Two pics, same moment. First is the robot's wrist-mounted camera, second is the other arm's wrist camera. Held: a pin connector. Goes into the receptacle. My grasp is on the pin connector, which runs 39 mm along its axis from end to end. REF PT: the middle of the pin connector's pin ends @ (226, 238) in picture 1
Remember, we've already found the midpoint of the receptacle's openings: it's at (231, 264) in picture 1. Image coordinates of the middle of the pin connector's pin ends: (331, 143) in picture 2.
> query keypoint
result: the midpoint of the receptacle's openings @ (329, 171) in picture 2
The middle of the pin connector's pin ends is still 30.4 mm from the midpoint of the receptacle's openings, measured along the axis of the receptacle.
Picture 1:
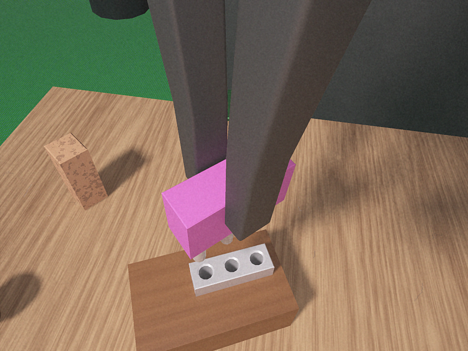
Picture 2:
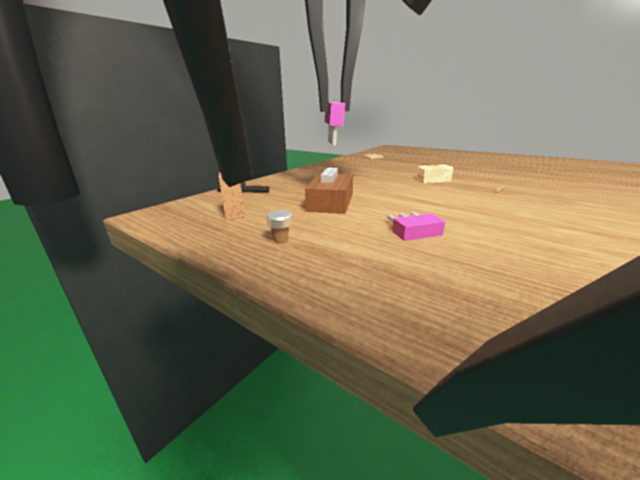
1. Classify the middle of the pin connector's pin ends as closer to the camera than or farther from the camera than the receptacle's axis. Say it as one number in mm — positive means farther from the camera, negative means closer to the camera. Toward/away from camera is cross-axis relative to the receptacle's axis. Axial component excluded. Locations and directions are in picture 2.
-4.1
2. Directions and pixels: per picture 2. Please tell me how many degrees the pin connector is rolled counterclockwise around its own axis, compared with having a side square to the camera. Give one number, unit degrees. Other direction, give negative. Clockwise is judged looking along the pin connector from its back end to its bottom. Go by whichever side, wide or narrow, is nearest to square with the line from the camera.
11
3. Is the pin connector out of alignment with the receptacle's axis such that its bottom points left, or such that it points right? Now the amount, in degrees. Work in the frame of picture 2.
left, 5°
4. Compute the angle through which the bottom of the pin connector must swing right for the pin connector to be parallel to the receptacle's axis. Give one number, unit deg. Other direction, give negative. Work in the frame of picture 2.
5
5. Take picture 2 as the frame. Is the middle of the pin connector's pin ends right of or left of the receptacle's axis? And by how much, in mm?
right, 2.4 mm
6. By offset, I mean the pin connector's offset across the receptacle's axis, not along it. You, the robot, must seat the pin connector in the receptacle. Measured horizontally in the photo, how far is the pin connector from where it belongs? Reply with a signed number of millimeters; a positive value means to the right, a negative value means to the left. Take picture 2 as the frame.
+2.4 mm
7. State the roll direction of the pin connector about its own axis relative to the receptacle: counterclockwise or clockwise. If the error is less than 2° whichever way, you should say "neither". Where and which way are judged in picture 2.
counterclockwise
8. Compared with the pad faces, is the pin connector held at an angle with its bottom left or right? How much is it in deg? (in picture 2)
left, 4°
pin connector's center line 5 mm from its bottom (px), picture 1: (227, 232)
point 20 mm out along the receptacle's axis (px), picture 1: (232, 242)
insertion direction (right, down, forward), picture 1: [-0.03, 0.65, 0.76]
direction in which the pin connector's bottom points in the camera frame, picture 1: [-0.06, 0.59, 0.80]
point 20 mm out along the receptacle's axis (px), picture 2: (329, 152)
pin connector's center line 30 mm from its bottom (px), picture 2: (334, 112)
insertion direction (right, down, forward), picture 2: [0.02, 0.90, 0.43]
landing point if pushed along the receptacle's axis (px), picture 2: (331, 171)
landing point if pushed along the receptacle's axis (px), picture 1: (225, 273)
